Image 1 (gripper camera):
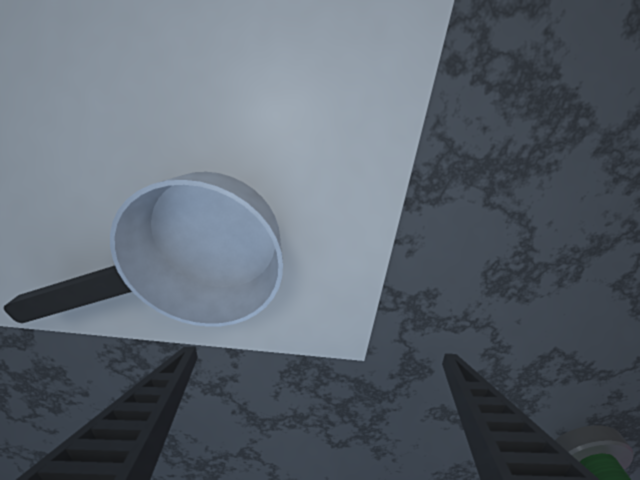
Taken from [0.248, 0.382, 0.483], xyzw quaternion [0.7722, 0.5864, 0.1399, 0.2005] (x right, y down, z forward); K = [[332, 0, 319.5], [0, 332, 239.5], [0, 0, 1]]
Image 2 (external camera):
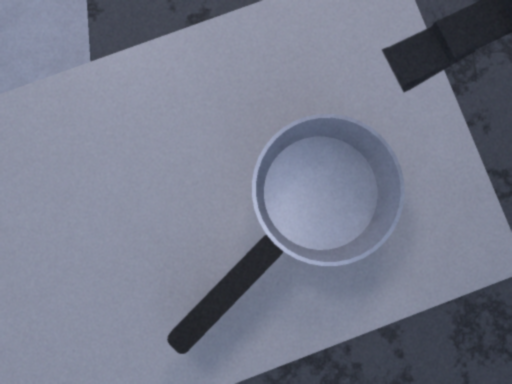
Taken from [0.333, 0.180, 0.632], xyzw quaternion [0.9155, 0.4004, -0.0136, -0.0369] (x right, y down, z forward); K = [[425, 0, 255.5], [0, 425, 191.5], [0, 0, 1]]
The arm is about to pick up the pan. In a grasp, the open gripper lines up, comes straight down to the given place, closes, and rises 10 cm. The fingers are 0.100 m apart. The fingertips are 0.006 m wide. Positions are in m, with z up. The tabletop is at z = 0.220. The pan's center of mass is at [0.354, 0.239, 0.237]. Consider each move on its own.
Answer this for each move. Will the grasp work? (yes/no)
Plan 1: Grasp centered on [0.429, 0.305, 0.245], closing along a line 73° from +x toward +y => no
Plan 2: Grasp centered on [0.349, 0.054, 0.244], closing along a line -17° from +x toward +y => no
